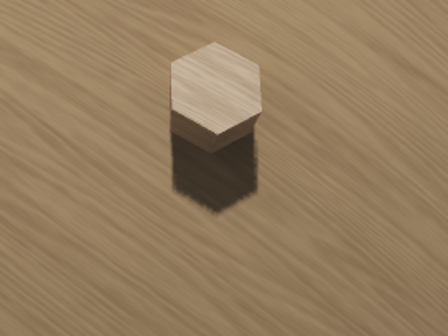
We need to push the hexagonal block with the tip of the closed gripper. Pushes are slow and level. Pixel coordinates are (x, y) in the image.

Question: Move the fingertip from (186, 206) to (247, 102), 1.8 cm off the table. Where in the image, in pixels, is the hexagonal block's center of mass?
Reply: (212, 98)

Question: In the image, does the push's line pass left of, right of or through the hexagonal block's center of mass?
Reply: Right of it

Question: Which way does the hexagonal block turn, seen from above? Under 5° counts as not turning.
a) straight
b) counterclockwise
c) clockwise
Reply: b
